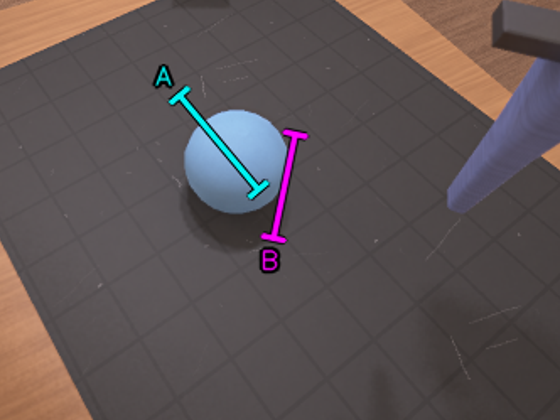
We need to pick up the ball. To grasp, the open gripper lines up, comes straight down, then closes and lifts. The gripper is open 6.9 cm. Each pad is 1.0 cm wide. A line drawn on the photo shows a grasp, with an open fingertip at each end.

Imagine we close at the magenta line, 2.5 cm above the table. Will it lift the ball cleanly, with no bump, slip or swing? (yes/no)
no
